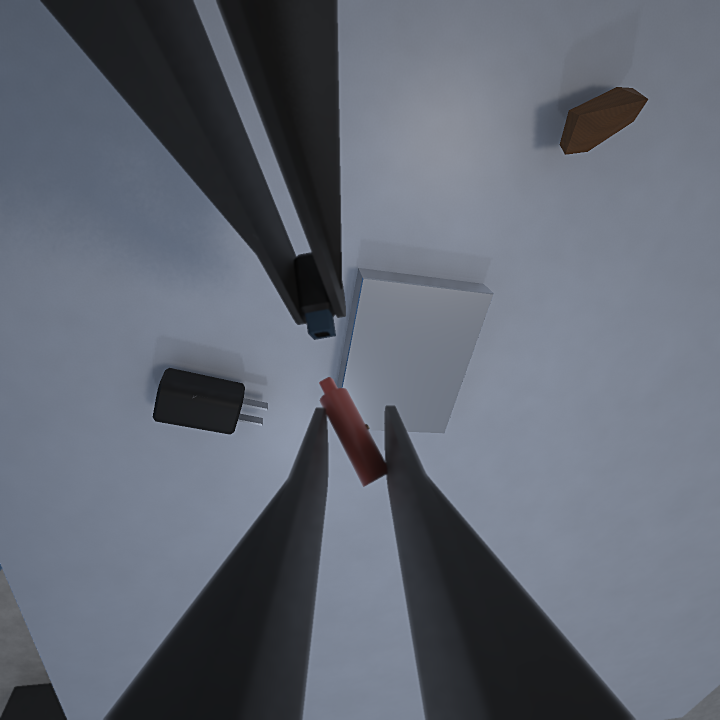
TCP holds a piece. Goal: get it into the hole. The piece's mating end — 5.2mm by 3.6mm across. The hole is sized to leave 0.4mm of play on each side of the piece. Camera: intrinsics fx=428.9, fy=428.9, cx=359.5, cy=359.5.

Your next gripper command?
Tilt the piece's rear end 19° left and 5° to the far side, pivoting on its tip. Shift the piece 0.7 mm right and 2.8 mm to the far side. Then guide it straight in.
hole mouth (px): [322, 334]
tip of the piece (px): [325, 380]
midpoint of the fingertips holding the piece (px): [356, 435]
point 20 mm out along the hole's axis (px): [331, 402]
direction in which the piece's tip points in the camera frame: [-0.47, -0.85, 0.25]
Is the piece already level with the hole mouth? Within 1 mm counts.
no
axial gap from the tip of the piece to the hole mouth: 14.1 mm
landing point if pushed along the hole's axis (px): [319, 332]
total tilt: 20°
